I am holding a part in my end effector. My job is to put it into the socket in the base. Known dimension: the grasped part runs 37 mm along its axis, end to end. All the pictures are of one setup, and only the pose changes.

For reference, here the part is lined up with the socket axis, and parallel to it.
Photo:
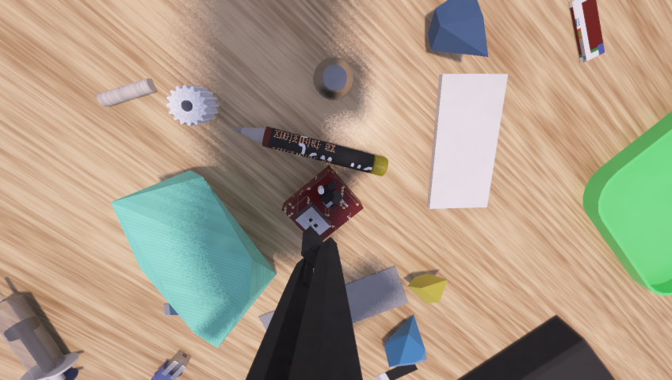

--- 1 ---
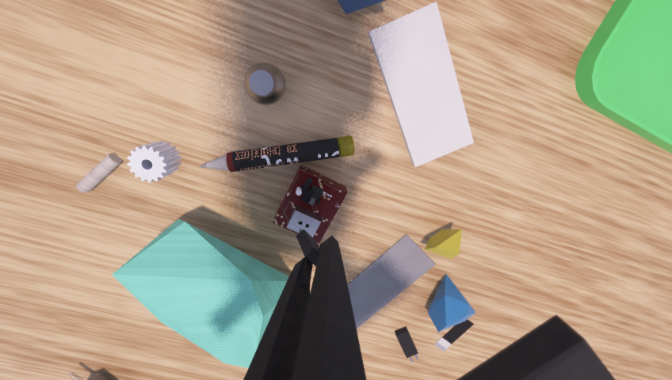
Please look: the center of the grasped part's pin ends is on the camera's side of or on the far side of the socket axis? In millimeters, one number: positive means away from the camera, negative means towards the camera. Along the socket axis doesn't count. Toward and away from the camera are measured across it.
+0.4
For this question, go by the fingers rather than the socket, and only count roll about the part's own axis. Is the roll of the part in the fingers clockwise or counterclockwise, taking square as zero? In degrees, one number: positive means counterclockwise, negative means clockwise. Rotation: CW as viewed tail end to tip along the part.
-1
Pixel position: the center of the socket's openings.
(303, 224)
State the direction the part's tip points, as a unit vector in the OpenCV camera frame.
[-0.28, -0.23, 0.93]
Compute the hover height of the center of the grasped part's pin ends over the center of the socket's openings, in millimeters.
11.7 mm
